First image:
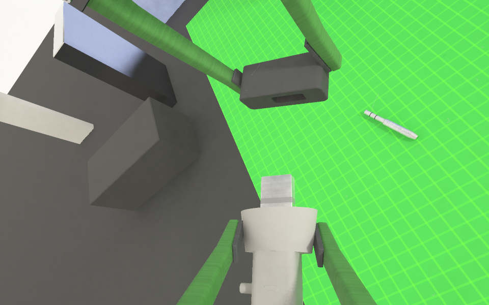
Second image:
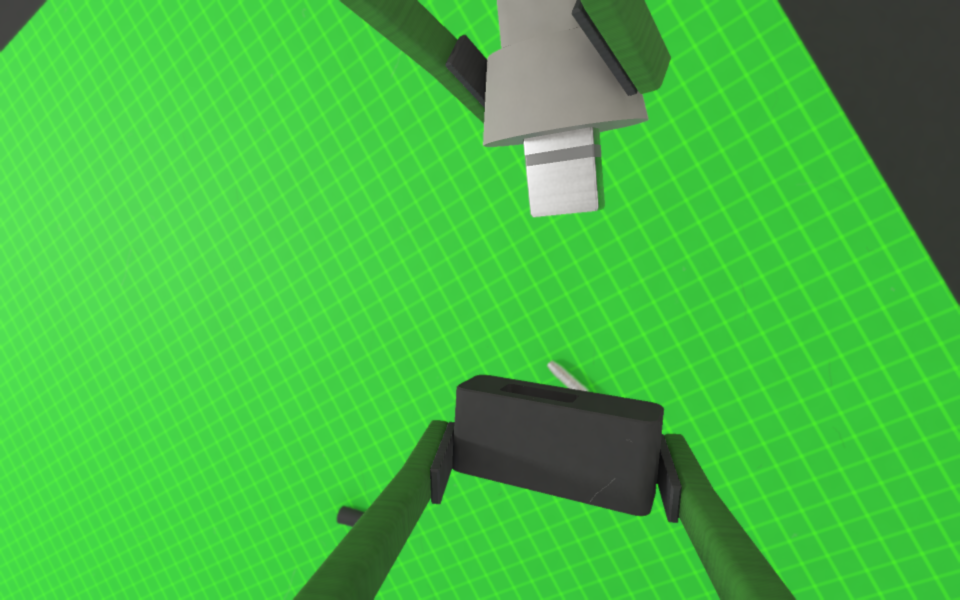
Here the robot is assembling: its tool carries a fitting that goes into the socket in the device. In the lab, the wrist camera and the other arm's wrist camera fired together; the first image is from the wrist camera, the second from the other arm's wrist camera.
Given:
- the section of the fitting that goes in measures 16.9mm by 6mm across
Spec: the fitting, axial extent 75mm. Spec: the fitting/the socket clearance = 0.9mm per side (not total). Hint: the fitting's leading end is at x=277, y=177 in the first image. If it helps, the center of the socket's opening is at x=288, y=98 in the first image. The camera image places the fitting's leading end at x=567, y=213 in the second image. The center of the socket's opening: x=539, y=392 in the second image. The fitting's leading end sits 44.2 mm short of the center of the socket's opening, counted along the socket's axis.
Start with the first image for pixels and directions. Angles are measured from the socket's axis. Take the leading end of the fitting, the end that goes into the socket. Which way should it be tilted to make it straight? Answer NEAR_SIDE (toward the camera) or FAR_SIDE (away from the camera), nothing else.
NEAR_SIDE
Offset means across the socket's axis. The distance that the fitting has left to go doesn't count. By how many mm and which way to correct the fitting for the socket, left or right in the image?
2 mm right
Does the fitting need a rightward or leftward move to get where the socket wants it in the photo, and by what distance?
Rightward, 2 mm
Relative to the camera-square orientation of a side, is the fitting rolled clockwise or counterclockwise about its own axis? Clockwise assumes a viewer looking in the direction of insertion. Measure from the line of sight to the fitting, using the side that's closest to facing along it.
Counterclockwise
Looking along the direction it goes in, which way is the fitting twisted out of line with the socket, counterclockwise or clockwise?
It's twisted 6° clockwise out of line.
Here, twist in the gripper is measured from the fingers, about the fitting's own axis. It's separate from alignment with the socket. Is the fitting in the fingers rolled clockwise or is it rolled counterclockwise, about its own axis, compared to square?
Counterclockwise
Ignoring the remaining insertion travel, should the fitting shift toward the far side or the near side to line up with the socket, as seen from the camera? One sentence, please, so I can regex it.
It should shift toward the near side.
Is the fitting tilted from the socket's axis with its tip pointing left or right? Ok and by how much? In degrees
5 degrees left
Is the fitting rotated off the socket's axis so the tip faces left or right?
Left
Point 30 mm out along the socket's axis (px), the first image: x=284, y=150
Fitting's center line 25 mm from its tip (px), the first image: x=277, y=224
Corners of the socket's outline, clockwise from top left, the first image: x=270, y=97, x=302, y=93, x=307, y=99, x=276, y=103
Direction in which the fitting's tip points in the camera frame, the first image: [0.05, -0.92, 0.39]
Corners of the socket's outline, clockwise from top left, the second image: x=498, y=390, x=509, y=383, x=579, y=395, x=572, y=403
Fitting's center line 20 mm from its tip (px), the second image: x=560, y=126
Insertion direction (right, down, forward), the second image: [-0.06, 0.99, 0.12]
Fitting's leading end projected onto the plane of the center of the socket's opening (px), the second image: x=553, y=393
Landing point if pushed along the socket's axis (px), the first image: x=284, y=100
